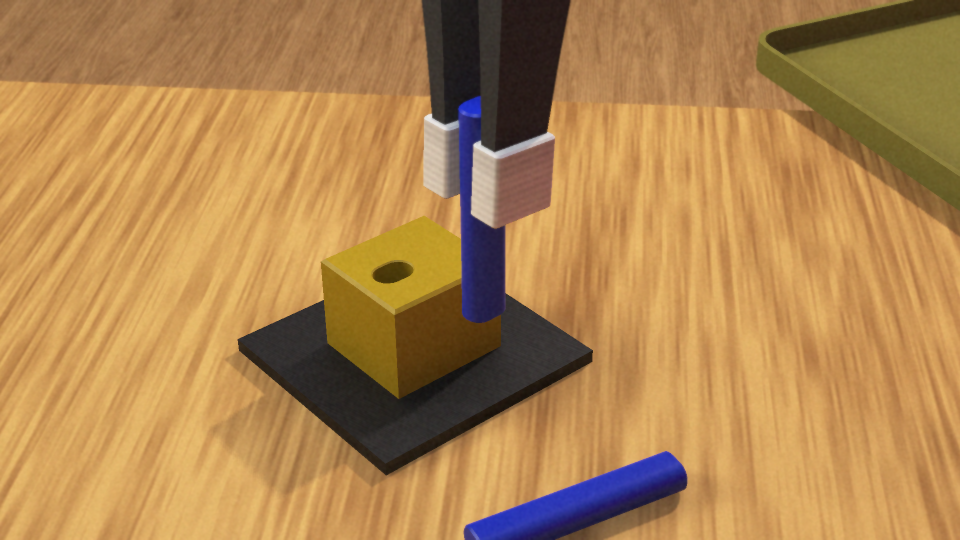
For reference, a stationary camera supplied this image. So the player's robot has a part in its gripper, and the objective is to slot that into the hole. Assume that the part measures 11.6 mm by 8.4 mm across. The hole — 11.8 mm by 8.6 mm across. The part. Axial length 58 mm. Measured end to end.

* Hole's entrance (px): (392, 271)
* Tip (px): (483, 311)
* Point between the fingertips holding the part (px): (486, 196)
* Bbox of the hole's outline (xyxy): [372, 260, 413, 282]
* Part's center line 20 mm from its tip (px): (483, 244)
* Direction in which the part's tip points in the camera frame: [0.01, 0.83, 0.56]
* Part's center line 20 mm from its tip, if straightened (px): (483, 244)
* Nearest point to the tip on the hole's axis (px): (391, 245)
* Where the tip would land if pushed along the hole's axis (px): (484, 338)
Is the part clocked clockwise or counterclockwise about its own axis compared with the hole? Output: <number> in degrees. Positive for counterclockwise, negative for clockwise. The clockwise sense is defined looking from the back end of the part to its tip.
+1
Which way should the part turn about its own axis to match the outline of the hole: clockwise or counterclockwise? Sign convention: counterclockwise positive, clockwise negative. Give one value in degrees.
-1
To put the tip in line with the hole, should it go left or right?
Left
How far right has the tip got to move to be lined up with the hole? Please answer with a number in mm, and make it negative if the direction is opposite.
-23.4
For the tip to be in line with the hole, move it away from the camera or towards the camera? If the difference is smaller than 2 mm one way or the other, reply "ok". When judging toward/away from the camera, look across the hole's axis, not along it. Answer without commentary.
Away
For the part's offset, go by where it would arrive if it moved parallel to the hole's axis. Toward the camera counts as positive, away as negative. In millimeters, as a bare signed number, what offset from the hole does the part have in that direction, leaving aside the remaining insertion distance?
32.1
